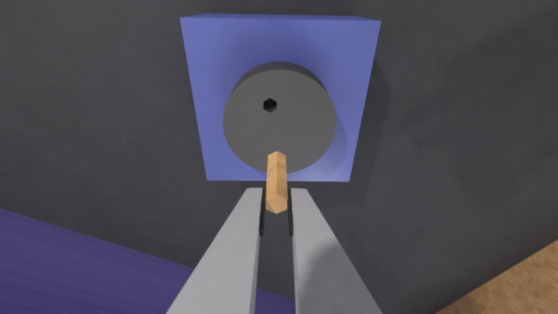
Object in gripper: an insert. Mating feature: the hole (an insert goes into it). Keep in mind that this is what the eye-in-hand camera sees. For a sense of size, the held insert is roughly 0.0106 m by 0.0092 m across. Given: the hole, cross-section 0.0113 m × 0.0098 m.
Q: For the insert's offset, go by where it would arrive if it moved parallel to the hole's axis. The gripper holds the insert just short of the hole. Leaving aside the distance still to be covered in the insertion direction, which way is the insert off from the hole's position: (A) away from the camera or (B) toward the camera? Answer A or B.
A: A
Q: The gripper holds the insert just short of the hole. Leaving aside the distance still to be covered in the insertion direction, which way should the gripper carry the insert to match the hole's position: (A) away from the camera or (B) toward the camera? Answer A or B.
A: B
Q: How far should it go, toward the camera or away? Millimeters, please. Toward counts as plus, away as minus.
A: +7.3 mm
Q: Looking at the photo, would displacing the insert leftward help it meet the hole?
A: Yes
